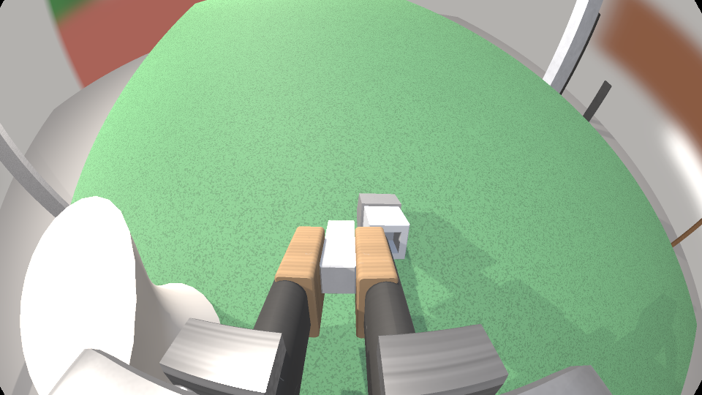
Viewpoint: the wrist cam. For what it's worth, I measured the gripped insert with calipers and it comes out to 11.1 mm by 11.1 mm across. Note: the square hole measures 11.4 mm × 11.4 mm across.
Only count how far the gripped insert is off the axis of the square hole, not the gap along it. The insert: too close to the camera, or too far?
Too close
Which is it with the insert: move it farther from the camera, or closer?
Move it farther from the camera, 11.1 mm.
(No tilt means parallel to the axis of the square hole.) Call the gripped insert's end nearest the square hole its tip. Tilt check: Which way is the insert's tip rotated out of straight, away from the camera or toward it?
The tip is rotated 2.0° away from the camera.
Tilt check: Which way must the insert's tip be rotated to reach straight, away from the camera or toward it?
The tip must be rotated 2.0° toward the camera.
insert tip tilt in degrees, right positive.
1.9
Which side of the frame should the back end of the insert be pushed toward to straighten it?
Right
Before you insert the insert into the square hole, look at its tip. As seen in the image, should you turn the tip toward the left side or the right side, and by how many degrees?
The left side, 1.9 degrees
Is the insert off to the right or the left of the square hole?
It's off to the left.
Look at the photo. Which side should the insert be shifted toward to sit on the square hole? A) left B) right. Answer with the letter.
B
